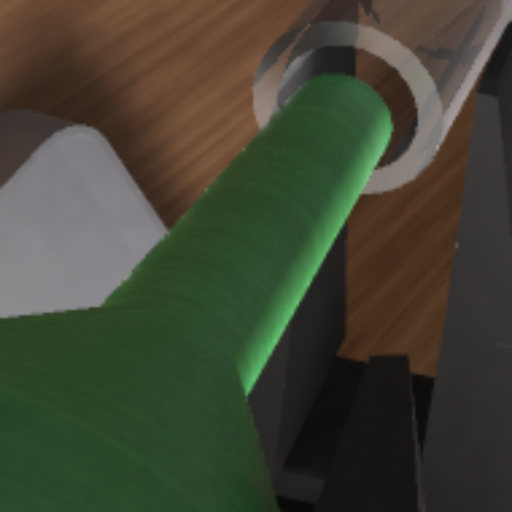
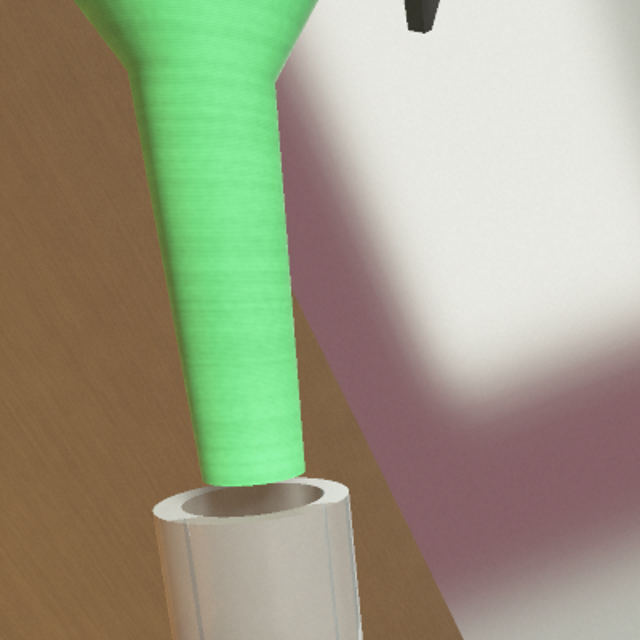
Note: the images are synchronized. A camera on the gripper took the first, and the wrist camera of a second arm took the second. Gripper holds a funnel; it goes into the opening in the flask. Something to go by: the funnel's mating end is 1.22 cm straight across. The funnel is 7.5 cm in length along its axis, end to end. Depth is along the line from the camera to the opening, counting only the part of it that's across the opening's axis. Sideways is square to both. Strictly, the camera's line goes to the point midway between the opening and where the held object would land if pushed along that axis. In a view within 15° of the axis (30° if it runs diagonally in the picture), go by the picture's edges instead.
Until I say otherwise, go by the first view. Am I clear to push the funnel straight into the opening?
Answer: Yes. It's lined up and straight, so slide it straight in.
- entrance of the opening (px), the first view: (347, 109)
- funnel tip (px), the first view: (340, 120)
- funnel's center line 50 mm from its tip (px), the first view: (69, 496)
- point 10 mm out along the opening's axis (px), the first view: (311, 161)
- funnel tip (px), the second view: (254, 474)
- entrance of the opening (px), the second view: (254, 498)
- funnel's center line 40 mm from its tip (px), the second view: (200, 55)
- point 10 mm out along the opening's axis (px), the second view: (243, 404)
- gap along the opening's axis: 2.5 mm
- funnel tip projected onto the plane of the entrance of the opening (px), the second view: (257, 498)
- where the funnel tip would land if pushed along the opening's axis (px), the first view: (349, 107)

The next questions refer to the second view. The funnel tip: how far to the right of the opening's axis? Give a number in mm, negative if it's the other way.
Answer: 0.3
